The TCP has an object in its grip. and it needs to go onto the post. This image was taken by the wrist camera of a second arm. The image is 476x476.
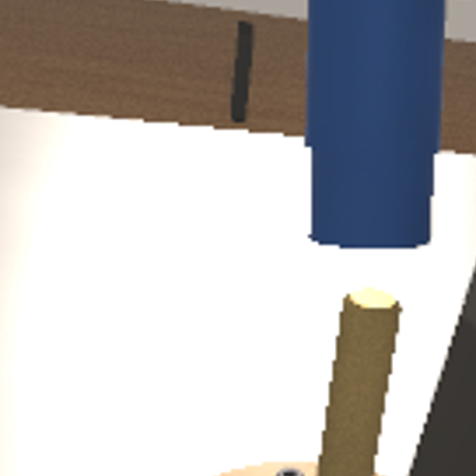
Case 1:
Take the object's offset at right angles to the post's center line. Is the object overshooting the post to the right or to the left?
left
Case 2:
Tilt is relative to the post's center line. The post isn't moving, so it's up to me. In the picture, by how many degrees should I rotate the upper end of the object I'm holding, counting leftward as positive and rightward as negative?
-7.0°
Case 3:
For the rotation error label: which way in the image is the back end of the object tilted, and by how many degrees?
Left, 7.0°
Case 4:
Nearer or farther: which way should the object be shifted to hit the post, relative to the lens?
Farther
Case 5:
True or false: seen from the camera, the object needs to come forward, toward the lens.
False
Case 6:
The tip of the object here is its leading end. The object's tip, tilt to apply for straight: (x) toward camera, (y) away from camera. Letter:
y
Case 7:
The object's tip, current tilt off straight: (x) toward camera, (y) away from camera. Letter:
x
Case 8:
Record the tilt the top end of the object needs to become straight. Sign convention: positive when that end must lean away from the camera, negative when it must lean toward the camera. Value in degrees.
-14.8°
